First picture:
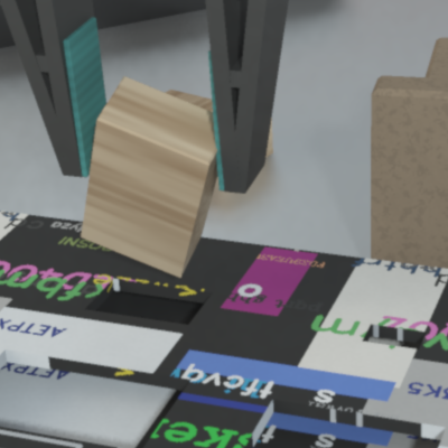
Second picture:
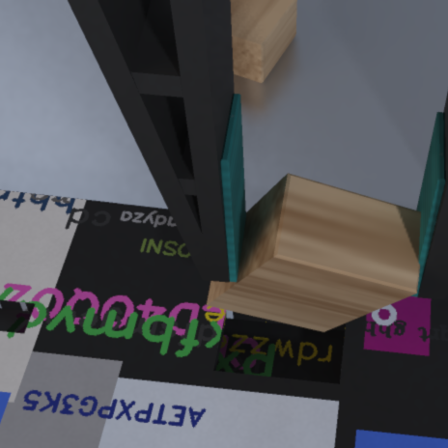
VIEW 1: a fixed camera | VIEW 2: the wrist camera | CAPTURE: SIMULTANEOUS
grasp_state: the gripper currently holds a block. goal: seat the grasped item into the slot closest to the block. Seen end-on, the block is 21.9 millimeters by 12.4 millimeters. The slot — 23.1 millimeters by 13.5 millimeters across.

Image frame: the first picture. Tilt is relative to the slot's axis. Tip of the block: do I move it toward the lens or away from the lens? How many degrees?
Toward the lens, 28°
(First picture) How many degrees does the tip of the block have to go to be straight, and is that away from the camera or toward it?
28°, toward the camera
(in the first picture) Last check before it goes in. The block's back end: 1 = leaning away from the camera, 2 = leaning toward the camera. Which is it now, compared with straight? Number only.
2
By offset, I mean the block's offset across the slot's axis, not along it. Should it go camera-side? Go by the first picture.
Yes.
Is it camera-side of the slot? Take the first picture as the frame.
No.
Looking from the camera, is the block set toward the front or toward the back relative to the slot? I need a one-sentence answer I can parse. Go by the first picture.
It is set toward the back.
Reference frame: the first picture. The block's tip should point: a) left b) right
b
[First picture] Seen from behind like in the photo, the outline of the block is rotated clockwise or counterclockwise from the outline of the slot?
counterclockwise
